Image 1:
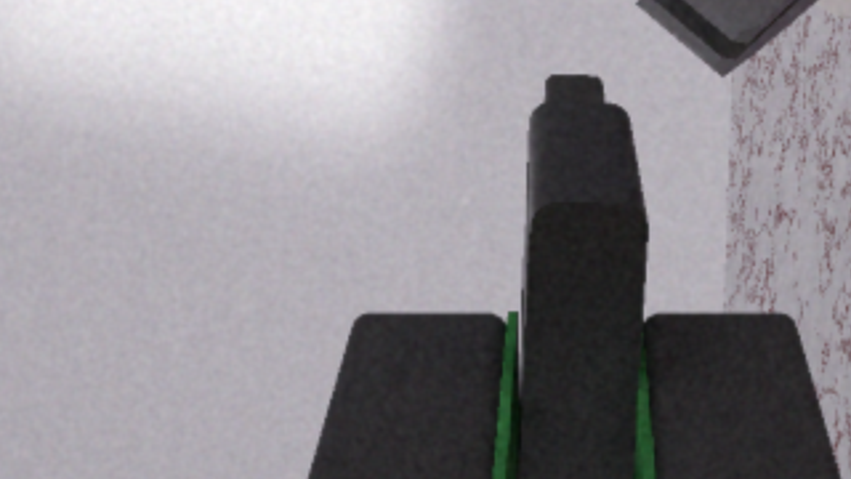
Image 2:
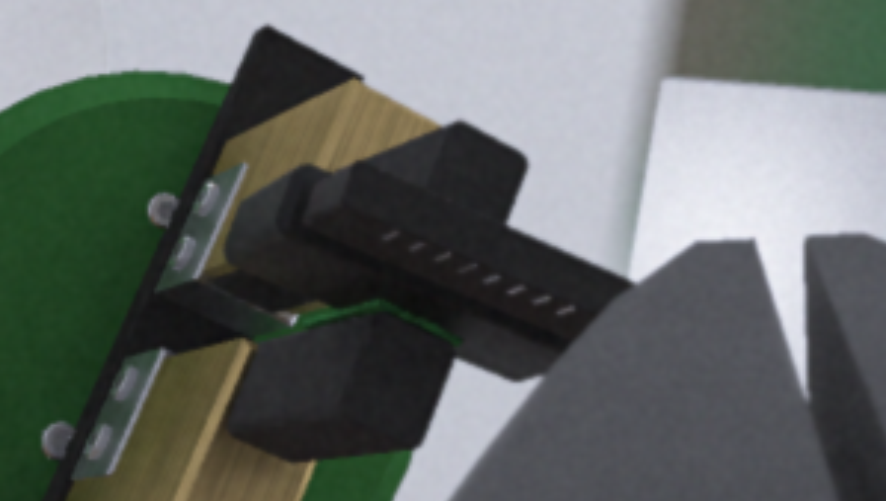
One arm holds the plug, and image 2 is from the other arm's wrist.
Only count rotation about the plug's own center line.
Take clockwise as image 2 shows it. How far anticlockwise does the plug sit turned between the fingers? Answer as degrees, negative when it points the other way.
3
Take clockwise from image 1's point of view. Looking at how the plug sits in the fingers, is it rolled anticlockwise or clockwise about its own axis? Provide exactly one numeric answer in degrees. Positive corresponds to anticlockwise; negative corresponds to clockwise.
-3
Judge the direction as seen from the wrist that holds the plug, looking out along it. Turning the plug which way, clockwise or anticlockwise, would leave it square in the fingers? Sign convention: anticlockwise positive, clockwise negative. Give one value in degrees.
3
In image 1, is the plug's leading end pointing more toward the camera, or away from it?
away
